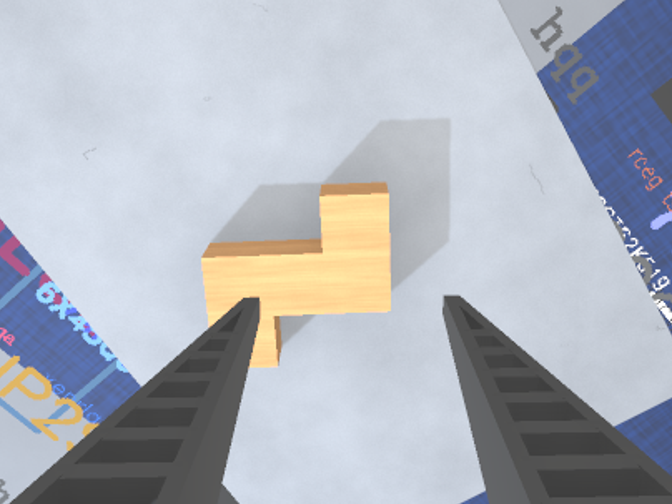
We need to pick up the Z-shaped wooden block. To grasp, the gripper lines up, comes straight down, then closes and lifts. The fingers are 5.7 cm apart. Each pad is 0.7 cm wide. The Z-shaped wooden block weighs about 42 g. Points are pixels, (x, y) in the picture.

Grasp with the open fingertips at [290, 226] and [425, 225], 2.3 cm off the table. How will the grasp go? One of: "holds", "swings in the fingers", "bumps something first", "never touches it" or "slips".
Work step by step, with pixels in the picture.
Way in: clear.
Between the pads: nothing. They close 0.6 cm short of it.
Answer: never touches it
